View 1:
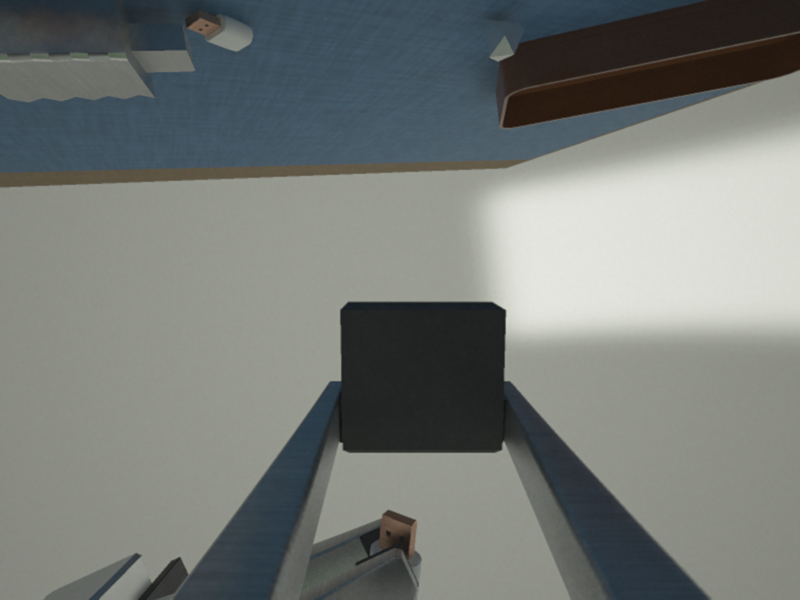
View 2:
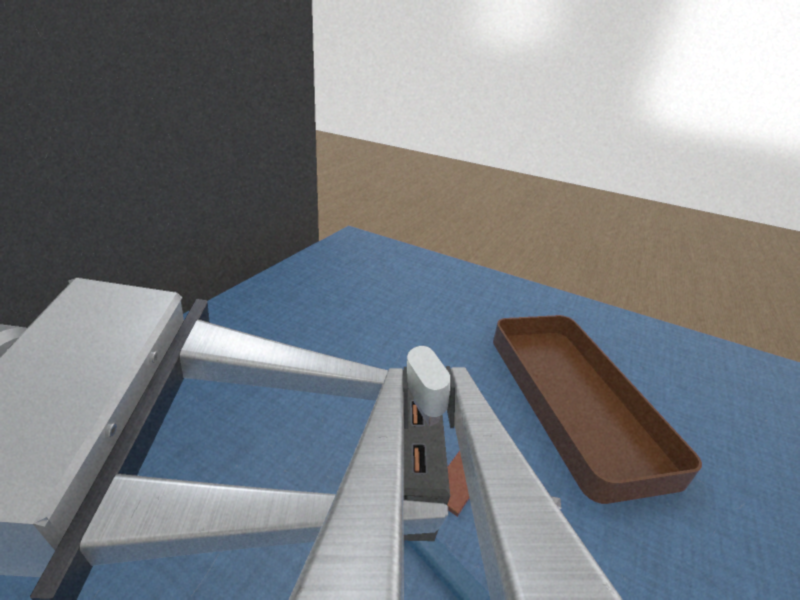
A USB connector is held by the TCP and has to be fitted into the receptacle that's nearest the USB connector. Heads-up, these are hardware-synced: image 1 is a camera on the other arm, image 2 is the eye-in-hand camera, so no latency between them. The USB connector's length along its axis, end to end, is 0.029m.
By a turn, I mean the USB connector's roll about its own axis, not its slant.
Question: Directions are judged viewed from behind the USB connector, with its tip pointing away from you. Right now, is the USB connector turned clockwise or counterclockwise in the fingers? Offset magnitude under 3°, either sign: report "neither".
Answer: counterclockwise
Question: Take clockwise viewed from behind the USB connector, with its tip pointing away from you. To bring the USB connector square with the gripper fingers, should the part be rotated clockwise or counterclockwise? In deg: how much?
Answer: clockwise, 28°
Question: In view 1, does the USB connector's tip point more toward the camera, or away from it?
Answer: toward
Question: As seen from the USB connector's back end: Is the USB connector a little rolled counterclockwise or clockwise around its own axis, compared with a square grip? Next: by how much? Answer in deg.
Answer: counterclockwise, 28°
